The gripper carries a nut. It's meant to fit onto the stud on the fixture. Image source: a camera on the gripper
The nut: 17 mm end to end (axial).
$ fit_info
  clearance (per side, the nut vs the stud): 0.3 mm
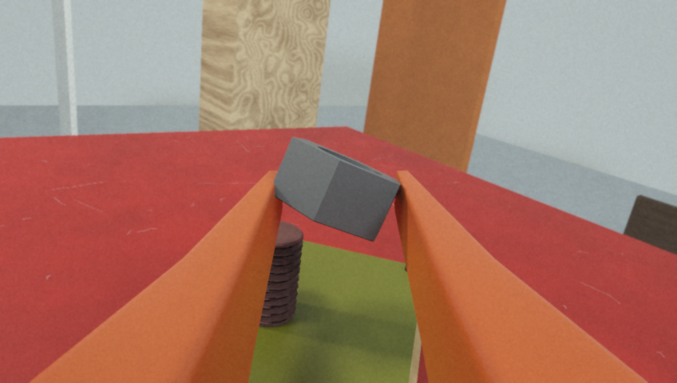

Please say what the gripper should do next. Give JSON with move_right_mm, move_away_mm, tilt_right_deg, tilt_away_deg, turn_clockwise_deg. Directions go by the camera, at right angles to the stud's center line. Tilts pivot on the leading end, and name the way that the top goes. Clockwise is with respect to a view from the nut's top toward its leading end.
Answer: {"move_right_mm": -15.3, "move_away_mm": 19.3, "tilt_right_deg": -17, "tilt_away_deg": -11, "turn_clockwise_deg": 0}

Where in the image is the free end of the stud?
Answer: (275, 231)

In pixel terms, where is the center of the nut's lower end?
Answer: (326, 213)

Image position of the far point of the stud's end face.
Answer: (277, 220)

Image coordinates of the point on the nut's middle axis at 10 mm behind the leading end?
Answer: (340, 182)

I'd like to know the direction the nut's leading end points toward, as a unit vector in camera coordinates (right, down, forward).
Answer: [-0.40, 0.91, 0.12]

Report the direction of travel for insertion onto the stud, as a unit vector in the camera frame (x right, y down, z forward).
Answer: [-0.13, 0.93, 0.33]

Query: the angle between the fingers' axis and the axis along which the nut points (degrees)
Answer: 105.7

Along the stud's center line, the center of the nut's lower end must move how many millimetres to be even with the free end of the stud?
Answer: 16.3 mm

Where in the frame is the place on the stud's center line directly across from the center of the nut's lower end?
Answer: (279, 186)

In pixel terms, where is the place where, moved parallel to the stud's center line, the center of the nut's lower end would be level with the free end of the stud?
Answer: (320, 263)

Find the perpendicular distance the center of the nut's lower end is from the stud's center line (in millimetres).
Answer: 24.6
